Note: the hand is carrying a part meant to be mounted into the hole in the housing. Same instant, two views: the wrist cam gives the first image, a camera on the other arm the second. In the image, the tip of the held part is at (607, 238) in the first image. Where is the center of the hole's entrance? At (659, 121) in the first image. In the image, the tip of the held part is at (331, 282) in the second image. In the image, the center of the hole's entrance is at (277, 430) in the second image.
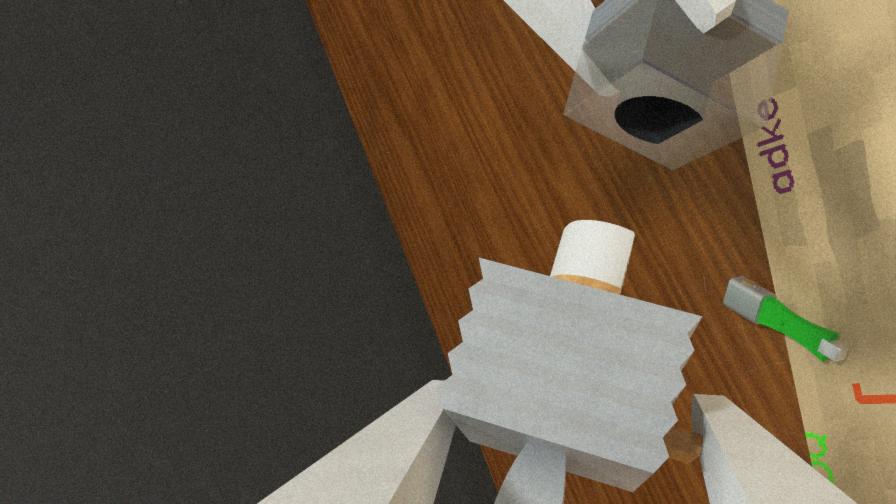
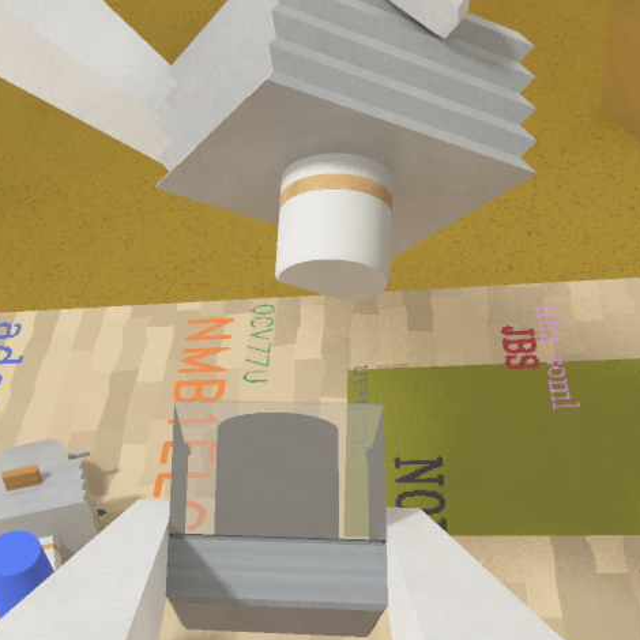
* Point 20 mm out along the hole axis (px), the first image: (635, 218)
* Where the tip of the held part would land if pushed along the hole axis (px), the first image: (634, 134)
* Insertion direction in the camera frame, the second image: [-0.06, 0.93, -0.36]

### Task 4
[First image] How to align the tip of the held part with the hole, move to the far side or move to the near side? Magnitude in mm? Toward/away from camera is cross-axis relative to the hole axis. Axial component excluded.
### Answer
6.4 mm to the near side

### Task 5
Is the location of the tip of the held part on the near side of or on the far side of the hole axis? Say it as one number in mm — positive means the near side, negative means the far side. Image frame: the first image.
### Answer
-6.4
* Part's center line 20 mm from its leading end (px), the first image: (578, 341)

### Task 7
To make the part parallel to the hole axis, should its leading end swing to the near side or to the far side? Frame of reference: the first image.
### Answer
Far side

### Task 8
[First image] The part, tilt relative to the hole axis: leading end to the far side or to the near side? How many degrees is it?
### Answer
2° to the near side
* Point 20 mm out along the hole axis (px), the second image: (278, 296)

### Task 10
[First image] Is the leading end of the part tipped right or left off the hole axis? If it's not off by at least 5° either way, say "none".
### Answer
none
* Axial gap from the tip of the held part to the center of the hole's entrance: 22.2 mm

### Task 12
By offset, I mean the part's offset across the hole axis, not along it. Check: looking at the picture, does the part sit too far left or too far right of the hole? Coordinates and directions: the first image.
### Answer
Too far left
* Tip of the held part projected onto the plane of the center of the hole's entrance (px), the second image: (332, 430)
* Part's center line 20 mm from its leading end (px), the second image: (337, 159)
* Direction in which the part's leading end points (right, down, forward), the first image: [0.31, -0.91, 0.28]

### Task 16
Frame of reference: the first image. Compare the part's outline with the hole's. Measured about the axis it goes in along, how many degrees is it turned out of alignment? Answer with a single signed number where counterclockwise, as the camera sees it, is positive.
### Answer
+30 degrees

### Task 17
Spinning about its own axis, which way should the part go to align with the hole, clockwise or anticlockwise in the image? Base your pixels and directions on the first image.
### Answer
It should go clockwise.
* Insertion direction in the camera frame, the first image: [0.29, -0.90, 0.32]

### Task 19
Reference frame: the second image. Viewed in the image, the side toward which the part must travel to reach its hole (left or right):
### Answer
Left

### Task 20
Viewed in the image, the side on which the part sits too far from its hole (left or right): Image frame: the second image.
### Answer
Right
